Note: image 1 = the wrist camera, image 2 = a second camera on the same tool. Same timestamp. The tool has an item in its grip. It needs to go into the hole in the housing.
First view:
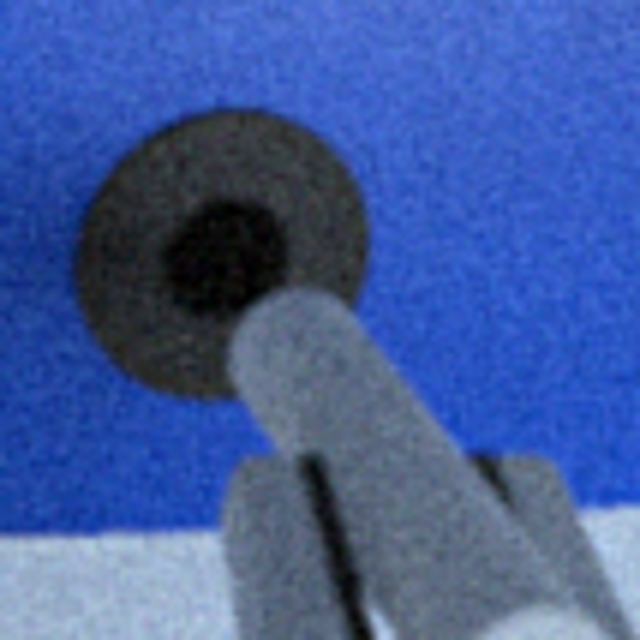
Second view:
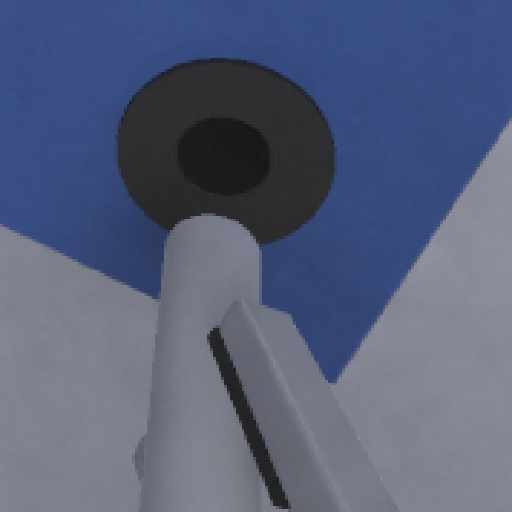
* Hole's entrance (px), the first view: (226,260)
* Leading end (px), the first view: (295,352)
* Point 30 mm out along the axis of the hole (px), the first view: (345,411)
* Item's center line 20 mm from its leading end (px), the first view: (377,469)
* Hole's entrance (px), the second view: (223,157)
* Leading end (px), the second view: (212,254)
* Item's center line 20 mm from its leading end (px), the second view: (206,369)
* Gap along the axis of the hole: 20.9 mm
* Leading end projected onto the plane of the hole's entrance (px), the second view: (214,161)
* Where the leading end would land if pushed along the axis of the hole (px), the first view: (216,252)
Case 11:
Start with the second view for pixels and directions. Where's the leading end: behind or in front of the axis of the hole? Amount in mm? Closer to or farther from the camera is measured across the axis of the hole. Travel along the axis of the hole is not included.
0.5 mm behind
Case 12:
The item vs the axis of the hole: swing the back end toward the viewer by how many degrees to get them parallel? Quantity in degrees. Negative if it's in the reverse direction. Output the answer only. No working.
2
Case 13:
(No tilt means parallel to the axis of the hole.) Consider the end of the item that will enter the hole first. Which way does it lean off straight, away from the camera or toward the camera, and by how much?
Toward the camera, 2°
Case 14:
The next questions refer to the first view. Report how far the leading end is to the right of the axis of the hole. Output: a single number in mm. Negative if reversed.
-0.9
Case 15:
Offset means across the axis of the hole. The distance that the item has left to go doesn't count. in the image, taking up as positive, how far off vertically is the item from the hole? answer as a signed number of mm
+0.7 mm
